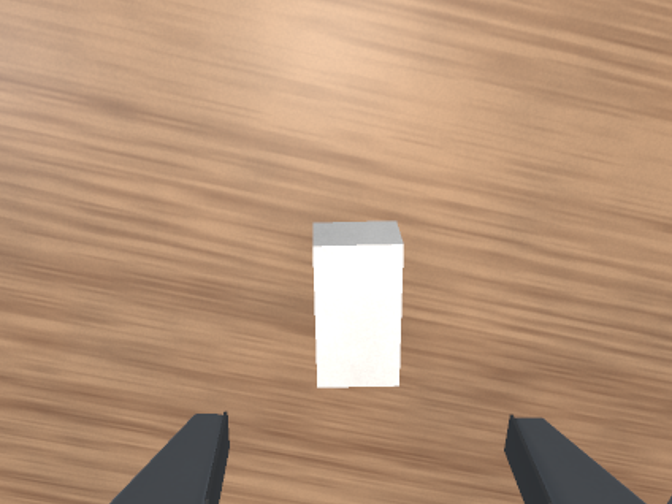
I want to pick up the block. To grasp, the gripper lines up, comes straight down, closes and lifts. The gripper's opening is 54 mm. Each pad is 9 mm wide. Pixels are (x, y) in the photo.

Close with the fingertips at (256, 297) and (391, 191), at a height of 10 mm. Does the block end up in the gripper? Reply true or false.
false
